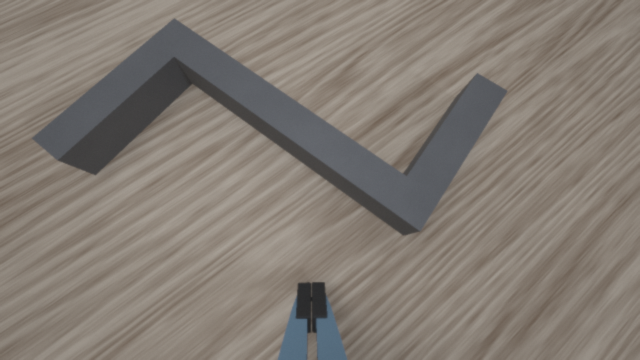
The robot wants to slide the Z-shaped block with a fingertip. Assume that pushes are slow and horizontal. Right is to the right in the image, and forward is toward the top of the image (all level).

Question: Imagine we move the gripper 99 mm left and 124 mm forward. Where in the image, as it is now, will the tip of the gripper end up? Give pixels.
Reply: (141, 57)

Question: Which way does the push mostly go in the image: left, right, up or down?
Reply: up

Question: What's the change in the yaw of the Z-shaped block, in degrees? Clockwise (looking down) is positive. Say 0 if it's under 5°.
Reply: 8
